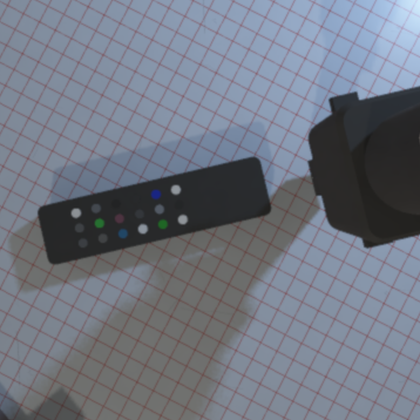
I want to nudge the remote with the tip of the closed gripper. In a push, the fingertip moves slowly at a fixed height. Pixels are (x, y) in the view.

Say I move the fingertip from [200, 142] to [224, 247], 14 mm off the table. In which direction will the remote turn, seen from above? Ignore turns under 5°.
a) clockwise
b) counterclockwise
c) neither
a

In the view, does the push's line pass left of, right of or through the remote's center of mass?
Right of it

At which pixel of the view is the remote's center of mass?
[156, 209]

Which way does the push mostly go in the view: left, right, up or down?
down
